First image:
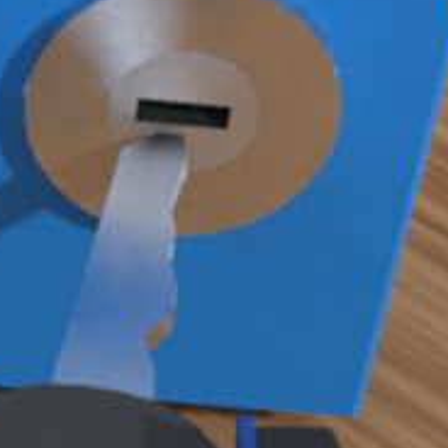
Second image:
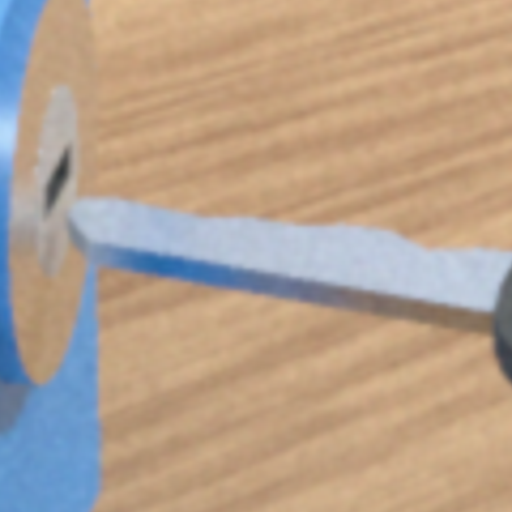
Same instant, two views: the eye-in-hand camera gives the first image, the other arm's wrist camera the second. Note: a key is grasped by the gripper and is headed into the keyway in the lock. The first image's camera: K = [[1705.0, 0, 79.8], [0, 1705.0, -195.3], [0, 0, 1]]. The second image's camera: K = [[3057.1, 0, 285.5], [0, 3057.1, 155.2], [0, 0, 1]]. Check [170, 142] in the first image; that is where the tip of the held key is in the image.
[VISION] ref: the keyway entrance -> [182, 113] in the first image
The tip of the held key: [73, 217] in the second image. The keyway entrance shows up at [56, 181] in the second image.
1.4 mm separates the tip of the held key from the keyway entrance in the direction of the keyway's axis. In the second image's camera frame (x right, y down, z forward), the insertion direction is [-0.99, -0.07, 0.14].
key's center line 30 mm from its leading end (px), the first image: [108, 379]
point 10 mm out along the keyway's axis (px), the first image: [188, 184]
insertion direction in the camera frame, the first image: [0.01, -0.46, 0.89]
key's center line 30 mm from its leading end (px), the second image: [471, 287]
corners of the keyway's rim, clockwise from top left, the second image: [69, 140], [70, 174], [43, 223], [43, 189]
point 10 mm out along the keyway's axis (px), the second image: [193, 190]
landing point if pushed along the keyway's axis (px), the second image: [55, 216]
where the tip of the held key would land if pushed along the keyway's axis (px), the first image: [170, 133]

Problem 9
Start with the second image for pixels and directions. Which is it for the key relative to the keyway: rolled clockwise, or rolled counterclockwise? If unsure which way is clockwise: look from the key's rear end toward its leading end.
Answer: counterclockwise

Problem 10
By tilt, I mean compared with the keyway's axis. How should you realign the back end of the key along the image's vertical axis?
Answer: Tilt it up

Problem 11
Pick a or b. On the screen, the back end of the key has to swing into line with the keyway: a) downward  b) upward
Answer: b

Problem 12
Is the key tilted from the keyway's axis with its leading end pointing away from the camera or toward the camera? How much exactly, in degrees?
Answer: away, 10°

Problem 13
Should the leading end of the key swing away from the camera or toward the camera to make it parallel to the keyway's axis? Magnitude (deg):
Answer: toward, 10°

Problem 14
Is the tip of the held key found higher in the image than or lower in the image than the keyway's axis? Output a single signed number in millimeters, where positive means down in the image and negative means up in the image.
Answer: 3

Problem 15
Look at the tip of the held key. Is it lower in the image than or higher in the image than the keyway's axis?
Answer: lower
